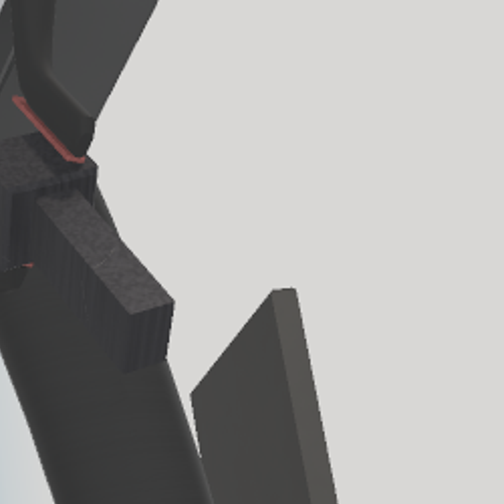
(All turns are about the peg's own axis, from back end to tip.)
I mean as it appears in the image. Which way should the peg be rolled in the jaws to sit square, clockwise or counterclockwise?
Clockwise
